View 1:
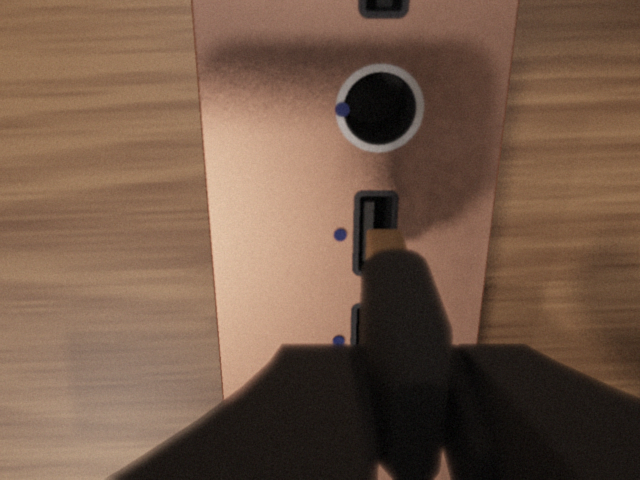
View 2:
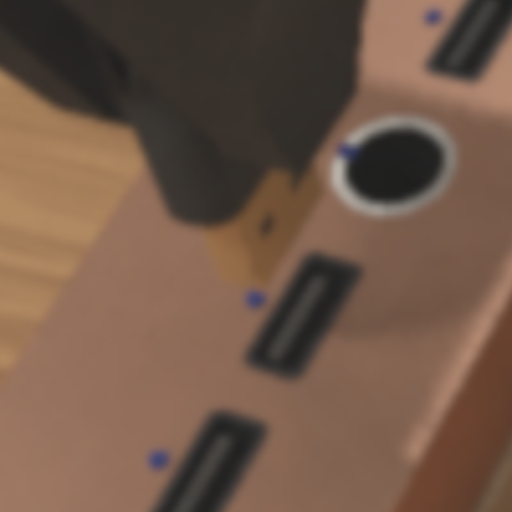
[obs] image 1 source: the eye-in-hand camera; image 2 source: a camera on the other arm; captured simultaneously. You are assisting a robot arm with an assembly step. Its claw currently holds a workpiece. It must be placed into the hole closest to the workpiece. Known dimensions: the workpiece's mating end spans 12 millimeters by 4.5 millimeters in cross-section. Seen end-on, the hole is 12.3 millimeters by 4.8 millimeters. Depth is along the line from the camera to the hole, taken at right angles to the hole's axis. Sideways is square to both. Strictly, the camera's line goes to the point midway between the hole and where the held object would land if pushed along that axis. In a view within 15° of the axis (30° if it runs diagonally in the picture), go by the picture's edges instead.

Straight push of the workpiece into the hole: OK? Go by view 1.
Yes. It's lined up and straight, so guide it straight in.
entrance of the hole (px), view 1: (374,234)
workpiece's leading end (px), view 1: (382,270)
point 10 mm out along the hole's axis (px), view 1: (380,263)
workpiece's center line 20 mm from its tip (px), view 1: (400,358)
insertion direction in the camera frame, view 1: [0.00, -0.40, 0.92]
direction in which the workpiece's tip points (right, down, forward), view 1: [0.00, -0.40, 0.92]
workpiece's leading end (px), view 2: (274,236)
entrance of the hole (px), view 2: (303,314)
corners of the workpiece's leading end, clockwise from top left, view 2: (284,179), (327,191), (263,294), (220,281)
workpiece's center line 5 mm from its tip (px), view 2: (261,201)
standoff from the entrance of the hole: 12 mm
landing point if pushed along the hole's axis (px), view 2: (303,314)
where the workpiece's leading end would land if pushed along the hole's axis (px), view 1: (374,234)
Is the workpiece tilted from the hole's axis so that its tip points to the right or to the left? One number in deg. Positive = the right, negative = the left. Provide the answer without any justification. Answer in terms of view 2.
0
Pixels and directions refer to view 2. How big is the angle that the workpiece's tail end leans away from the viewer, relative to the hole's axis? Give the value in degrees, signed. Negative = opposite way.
0
